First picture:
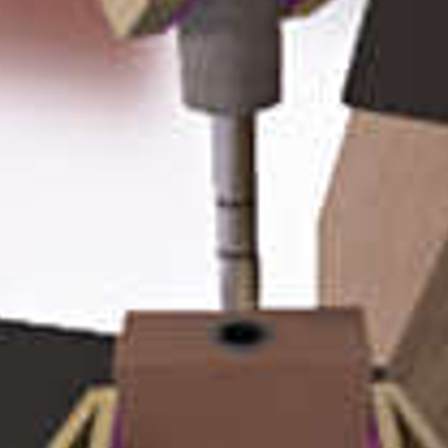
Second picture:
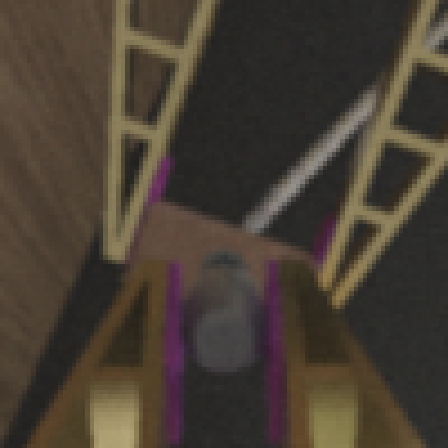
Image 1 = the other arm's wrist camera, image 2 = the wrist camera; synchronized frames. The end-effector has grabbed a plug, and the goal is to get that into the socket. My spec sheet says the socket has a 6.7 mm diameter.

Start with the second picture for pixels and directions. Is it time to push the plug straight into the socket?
Yes. It's lined up and straight, so push it straight in.
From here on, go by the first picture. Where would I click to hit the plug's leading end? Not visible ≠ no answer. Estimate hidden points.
(241, 307)
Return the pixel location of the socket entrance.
(241, 334)
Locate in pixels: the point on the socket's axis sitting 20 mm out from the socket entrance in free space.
(238, 208)
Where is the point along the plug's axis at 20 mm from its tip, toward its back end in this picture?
(235, 174)
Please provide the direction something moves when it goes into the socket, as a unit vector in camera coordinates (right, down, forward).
[-0.01, 0.80, 0.59]
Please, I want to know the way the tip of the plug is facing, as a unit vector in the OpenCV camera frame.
[0.00, 0.82, 0.57]
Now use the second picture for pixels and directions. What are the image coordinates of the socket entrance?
(224, 274)
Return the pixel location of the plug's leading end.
(223, 277)
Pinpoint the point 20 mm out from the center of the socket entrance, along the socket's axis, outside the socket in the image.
(223, 287)
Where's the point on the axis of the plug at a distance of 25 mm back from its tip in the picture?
(223, 299)
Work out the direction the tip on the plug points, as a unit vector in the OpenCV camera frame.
[-0.03, -0.19, 0.98]
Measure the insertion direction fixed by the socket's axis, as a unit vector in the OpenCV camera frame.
[-0.02, -0.16, 0.99]
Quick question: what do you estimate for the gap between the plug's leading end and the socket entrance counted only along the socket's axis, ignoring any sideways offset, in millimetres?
4.6
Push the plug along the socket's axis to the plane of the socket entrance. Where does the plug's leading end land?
(223, 274)
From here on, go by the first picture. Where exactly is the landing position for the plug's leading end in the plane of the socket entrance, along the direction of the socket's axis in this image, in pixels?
(241, 334)
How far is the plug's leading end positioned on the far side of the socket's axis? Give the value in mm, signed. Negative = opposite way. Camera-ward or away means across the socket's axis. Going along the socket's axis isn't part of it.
0.0
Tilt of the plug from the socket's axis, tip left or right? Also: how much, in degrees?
1° right
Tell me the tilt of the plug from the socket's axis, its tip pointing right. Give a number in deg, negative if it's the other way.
1
